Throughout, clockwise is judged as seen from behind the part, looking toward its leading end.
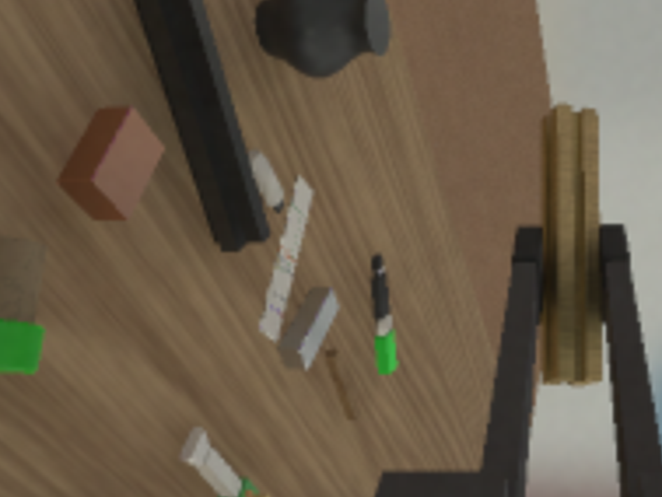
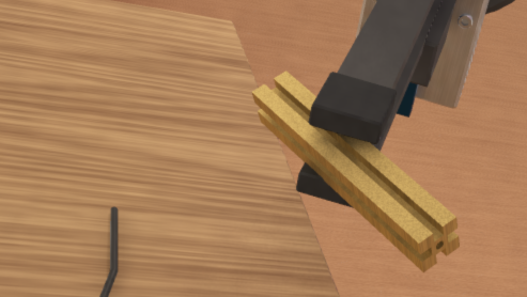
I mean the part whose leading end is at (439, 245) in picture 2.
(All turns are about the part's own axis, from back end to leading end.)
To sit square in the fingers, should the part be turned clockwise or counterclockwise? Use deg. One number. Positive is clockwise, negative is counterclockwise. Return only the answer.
-24
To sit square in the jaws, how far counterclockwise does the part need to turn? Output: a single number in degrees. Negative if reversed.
+24
